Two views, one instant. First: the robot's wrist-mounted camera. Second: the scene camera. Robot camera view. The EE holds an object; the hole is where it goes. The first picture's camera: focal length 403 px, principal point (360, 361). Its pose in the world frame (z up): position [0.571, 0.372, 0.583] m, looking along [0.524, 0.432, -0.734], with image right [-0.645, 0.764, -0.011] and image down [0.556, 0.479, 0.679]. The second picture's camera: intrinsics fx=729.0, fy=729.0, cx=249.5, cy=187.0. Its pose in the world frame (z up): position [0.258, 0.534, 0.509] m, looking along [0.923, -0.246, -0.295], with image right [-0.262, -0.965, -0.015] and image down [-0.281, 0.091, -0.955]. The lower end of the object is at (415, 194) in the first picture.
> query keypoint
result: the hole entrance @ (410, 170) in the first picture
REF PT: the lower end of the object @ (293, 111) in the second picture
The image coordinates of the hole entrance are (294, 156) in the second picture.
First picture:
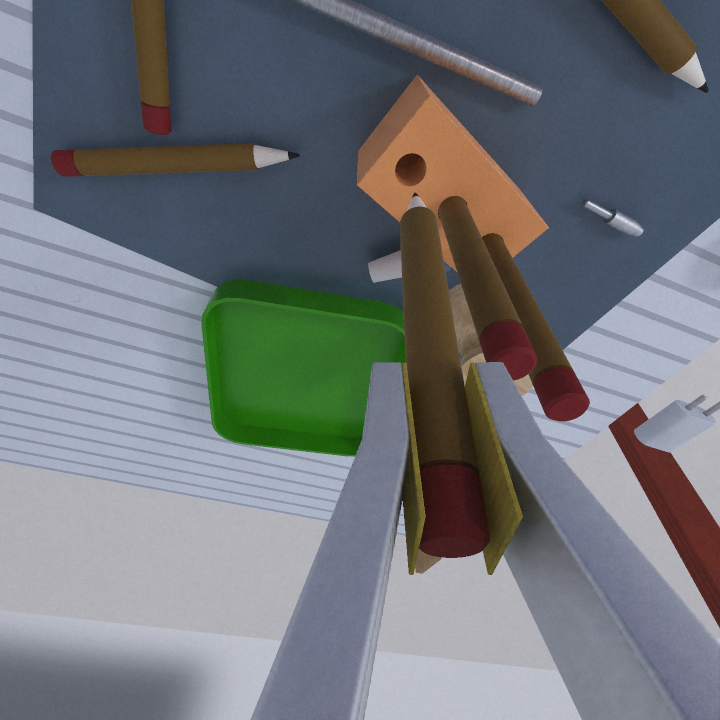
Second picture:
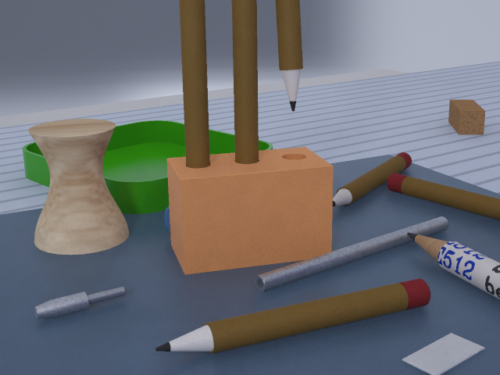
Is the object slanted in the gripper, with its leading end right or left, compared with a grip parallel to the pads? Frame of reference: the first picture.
Right
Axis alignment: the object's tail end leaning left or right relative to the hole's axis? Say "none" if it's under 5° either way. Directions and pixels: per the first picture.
none
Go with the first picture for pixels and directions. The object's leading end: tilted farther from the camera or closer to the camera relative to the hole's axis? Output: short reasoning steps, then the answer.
Leading end at (415, 194)
50 mm back along its center line: (423, 278)
If it were straight, that would be at (431, 265)
The difference has a component of 11.2 px farther from the camera
At about 3.25 px/mm, that's 11.2 / 3.25 = 3.4 mm
Its tail end leans asin(3.4 / 50) = 4° that way, so its leading end points closer to the camera
So: Closer
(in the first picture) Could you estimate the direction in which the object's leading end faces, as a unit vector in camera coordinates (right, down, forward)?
[0.04, -0.74, 0.67]
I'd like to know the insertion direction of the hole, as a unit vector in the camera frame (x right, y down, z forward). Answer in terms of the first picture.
[0.01, -0.68, 0.73]
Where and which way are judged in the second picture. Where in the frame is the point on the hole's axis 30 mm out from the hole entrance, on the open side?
(294, 98)
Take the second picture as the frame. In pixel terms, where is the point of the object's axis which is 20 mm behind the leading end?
(291, 71)
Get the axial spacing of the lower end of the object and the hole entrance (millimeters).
23.4
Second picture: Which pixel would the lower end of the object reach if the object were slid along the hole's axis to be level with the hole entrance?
(293, 156)
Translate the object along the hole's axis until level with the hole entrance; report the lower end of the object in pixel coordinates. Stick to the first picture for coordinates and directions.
(409, 172)
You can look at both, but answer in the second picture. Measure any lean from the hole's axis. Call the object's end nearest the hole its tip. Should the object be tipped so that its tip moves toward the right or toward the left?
Its tip should move toward the left.
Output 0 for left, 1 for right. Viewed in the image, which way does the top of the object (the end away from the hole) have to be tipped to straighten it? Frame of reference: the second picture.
1
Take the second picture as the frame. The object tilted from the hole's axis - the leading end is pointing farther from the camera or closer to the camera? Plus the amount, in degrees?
4° closer
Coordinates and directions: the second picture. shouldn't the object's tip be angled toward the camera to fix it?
no
